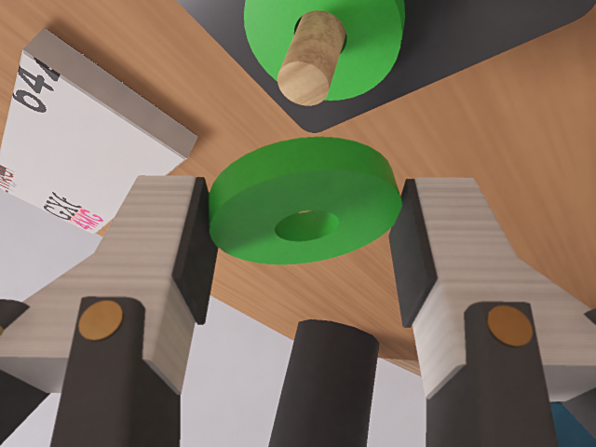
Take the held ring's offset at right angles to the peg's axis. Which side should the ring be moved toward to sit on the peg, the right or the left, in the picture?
left
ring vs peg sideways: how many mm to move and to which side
6 mm, left
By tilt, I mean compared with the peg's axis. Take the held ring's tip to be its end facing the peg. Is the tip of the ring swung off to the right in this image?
No.
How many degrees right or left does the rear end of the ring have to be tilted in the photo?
21.7° left.
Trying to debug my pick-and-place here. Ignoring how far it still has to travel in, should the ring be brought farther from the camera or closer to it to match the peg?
Closer
